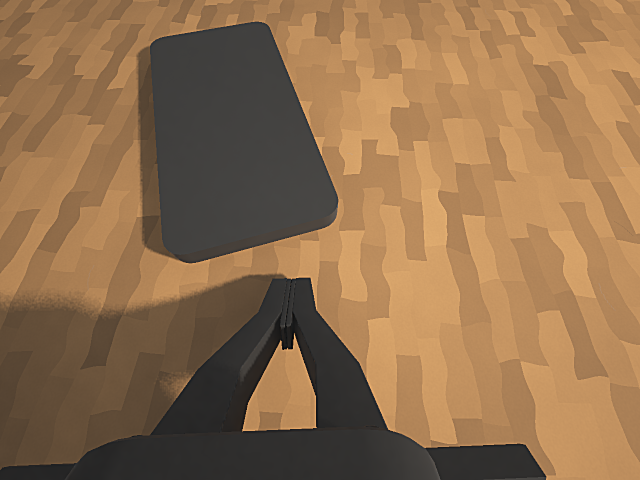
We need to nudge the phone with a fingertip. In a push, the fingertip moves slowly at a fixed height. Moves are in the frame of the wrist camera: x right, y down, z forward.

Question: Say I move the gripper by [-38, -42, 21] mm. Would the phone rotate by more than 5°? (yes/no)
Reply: yes

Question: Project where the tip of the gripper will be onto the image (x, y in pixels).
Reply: [215, 192]

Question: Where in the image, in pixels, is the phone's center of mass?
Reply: [230, 116]
